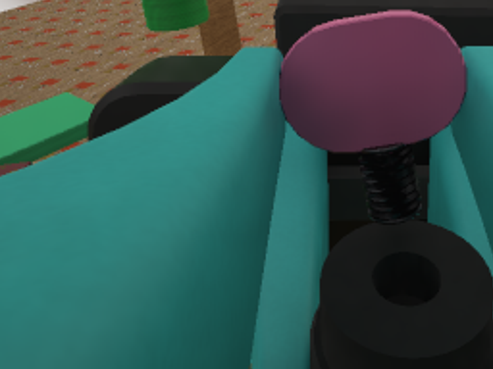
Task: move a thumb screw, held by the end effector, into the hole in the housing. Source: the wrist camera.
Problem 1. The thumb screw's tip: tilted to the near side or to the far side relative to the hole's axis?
Near side

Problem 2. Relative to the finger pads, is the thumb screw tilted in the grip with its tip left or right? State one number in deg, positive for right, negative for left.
10

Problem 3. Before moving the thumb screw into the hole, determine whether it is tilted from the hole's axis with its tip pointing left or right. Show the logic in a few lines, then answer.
Tip at (395, 211)
20 mm back along its center line: (371, 76)
If it were straight, that would be at (399, 83)
The difference has a component of 28.9 px left
At about 7.37 px/mm, that's 28.9 / 7.37 = 3.9 mm
Its tail end leans asin(3.9 / 20) = 11° that way, so its tip points right
Answer: Right

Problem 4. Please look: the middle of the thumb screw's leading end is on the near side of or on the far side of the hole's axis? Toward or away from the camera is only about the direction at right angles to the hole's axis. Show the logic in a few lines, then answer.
Tip at (395, 211), hole at (406, 277)
Gap along the axis ≈ 4.3 mm
Pushed straight in, it lands at (394, 236)
Its miss has a component of 40.4 px to the far side
Scale that way ≈ 5.36 px/mm
Offset = 40.4 / 5.36 = 7.5 mm
Answer: Far side

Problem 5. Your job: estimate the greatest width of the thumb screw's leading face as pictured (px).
53

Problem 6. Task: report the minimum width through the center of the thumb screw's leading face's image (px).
26

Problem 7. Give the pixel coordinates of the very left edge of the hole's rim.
(372, 275)

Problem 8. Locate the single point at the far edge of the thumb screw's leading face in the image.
(397, 198)

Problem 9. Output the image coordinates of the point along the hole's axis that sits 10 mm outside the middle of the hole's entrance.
(409, 212)

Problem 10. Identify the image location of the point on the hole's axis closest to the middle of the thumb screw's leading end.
(407, 250)

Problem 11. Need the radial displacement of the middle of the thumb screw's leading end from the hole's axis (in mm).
7.7
